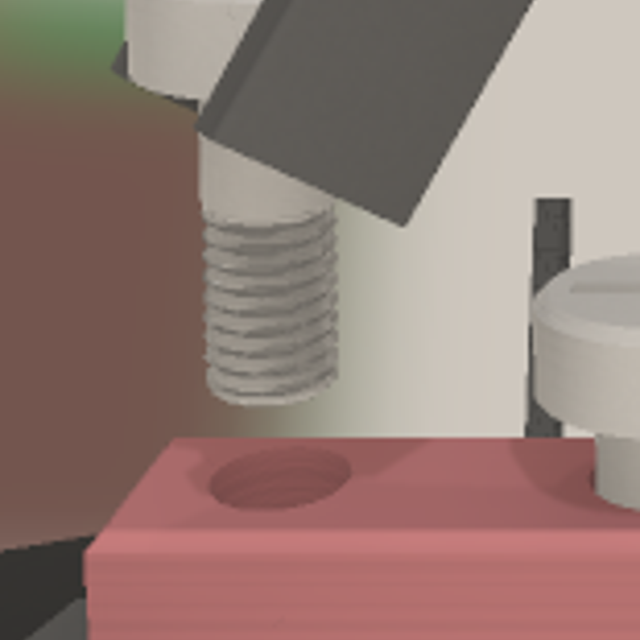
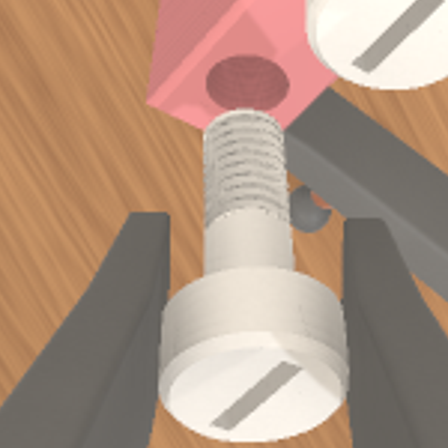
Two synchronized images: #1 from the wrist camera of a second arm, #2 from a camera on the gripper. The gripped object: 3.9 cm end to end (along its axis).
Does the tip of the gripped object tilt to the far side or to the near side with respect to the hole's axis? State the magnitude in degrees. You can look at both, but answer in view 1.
far side, 4 deg
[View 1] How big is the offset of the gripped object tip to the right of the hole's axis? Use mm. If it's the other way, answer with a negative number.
-0.3
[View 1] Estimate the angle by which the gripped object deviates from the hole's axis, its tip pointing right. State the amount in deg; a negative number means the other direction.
-1
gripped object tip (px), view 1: (273, 379)
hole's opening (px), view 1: (280, 477)
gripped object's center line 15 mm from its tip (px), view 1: (270, 225)
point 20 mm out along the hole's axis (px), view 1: (272, 270)
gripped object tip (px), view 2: (243, 134)
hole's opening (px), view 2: (247, 85)
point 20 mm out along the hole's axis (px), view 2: (243, 192)
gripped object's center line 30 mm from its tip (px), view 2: (252, 324)
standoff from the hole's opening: 9.5 mm
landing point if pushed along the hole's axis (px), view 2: (245, 85)
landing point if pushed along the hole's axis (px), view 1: (277, 476)
